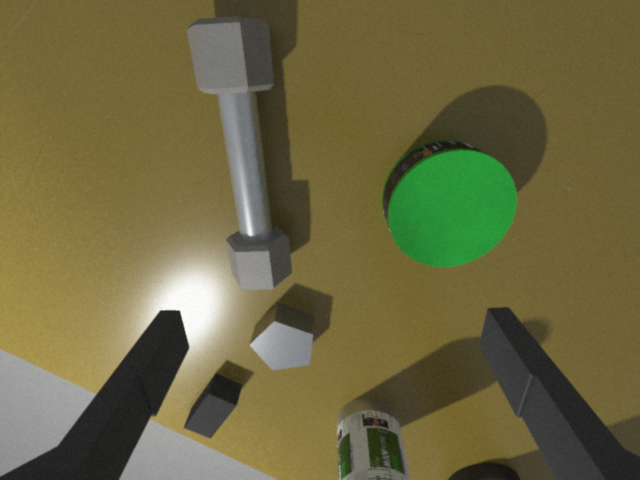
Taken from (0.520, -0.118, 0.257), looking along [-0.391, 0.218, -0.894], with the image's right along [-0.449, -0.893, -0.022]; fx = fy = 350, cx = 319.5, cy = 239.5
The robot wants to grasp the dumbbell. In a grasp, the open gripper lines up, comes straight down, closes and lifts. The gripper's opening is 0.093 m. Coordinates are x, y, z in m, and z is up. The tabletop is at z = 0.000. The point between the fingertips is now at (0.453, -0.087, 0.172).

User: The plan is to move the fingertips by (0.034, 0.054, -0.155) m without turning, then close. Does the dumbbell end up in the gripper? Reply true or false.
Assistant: true

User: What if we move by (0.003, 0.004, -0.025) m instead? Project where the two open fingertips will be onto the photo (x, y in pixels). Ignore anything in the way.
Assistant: (196, 283) and (444, 281)

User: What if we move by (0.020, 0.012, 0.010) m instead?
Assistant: (94, 317) and (432, 315)
